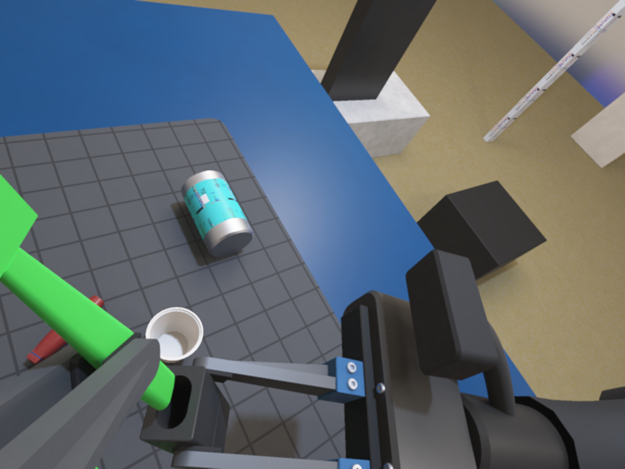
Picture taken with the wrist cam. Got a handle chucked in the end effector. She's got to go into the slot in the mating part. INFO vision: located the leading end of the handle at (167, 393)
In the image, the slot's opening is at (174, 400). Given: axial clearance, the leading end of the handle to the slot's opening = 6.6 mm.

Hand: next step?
It's lined up and straight, so slide it straight in.
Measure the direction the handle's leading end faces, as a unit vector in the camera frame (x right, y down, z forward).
[-0.03, 0.60, 0.80]
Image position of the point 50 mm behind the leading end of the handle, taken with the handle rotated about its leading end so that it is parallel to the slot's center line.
(110, 342)
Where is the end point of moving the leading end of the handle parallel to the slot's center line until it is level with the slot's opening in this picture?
(172, 397)
